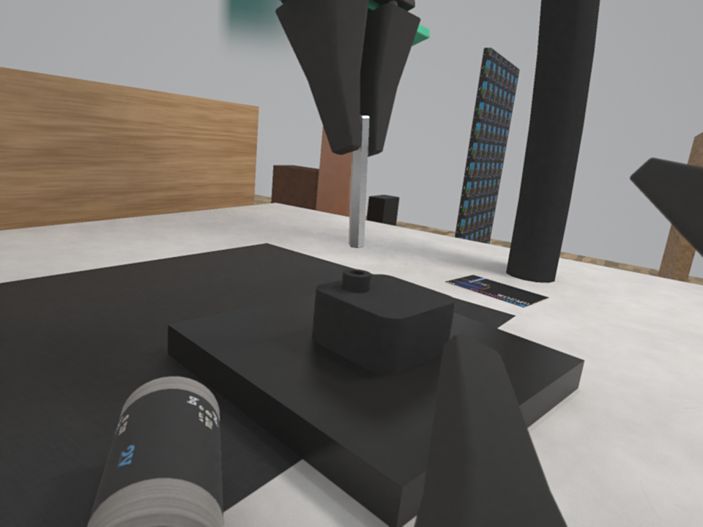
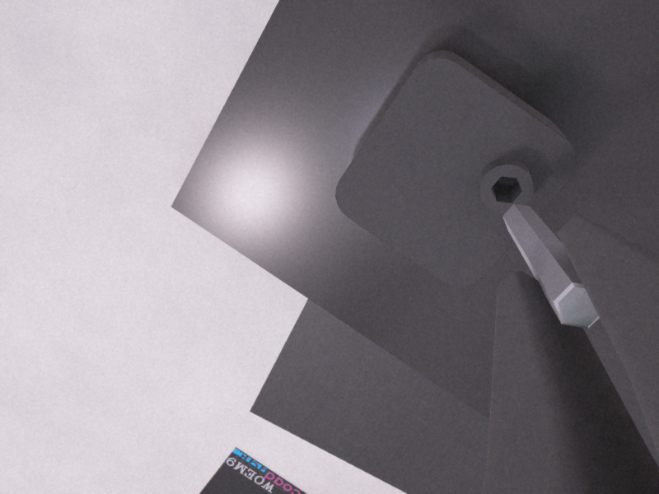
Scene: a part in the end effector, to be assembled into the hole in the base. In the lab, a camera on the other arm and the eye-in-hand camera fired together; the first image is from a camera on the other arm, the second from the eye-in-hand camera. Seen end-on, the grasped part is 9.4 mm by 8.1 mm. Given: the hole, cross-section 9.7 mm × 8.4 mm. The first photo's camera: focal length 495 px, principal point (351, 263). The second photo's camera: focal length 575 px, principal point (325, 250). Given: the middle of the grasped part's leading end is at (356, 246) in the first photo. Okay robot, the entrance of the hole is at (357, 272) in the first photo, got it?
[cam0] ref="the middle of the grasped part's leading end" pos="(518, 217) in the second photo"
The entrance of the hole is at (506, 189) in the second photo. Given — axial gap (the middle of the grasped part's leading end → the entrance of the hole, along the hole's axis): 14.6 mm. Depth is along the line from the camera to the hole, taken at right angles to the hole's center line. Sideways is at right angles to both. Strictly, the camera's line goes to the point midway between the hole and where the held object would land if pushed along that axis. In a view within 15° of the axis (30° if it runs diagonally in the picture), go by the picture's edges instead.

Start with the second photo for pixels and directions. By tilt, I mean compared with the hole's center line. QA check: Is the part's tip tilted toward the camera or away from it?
The tip is tilted 6° away from the camera.
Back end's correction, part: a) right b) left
b
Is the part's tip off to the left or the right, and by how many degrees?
The left, 5°
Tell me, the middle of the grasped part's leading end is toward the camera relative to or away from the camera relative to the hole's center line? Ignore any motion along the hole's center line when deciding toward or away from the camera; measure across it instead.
away
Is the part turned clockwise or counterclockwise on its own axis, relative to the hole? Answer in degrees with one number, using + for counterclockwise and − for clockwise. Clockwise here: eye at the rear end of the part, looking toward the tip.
-3
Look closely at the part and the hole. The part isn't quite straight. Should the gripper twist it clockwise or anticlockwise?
anticlockwise
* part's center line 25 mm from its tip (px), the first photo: (357, 203)
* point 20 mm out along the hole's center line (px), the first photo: (360, 238)
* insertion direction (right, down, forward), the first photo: [-0.10, 0.96, 0.25]
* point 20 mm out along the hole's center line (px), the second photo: (511, 210)
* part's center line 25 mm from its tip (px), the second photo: (533, 239)
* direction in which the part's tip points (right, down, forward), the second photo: [0.16, -0.27, 0.95]
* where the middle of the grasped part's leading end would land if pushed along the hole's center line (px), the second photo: (514, 202)
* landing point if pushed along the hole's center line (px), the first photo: (353, 270)
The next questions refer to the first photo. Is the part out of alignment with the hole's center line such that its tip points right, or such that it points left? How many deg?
4° right
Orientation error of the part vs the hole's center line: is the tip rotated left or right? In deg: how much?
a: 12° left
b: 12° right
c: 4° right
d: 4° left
c
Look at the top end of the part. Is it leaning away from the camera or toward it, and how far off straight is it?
Toward the camera, 6 degrees
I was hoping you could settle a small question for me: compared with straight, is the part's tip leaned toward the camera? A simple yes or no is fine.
No
